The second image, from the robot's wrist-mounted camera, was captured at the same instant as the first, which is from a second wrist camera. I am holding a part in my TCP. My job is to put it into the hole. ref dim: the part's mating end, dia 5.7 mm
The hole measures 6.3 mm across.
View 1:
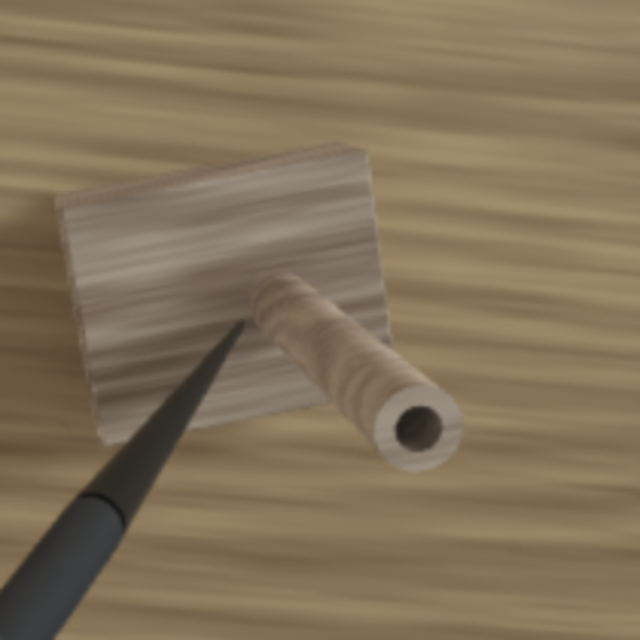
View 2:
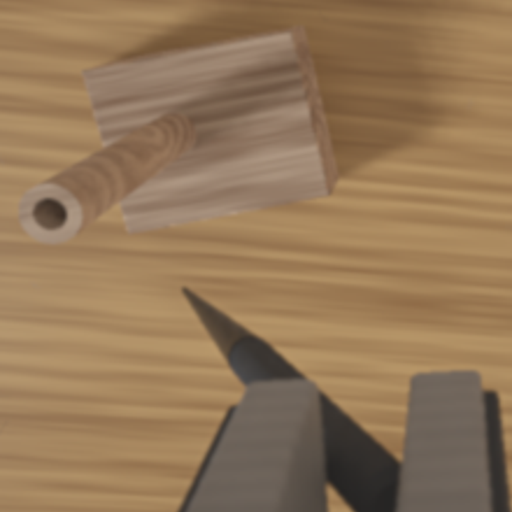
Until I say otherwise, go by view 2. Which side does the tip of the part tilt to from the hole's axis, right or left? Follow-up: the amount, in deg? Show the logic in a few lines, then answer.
Tip at [184, 289]
50 mm back along its center line: [248, 355]
If it were straight, that would be at [71, 431]
The difference has a component of 167.6 px right
At about 7.56 px/mm, that's 167.6 / 7.56 = 22.2 mm
Its back end leans asin(22.2 / 50) = 26° that way, so its tip points left
Answer: 26° left
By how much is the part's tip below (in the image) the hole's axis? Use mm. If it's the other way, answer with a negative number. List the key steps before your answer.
Tip at [184, 289], hole at [50, 214]
Gap along the axis ≈ 1.8 mm
Pushed straight in, it lands at [187, 286]
Its miss has a component of 74.4 px down in the image
Scale that way ≈ 5.12 px/mm
Offset = 74.4 / 5.12 = 14.5 mm
Answer: +14.5
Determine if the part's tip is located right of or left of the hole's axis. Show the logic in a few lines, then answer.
Tip at [184, 289], hole at [50, 214]
Gap along the axis ≈ 1.8 mm
Pushed straight in, it lands at [187, 286]
Its miss has a component of 130.0 px right
Scale that way ≈ 5.46 px/mm
Offset = 130.0 / 5.46 = 23.8 mm
Answer: right
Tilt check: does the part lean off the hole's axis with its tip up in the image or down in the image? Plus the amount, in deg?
9° down
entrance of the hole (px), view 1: [418, 428]
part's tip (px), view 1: [241, 324]
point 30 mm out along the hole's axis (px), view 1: [514, 515]
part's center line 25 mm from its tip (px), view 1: [180, 406]
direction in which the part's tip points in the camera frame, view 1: [0.40, -0.33, 0.85]
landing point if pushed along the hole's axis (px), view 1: [238, 321]
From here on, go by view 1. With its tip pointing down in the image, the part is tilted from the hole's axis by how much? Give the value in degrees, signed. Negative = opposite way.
-9
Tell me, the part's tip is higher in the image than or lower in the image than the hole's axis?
higher
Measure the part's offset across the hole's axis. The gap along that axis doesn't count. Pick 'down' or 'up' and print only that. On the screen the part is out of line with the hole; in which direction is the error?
up
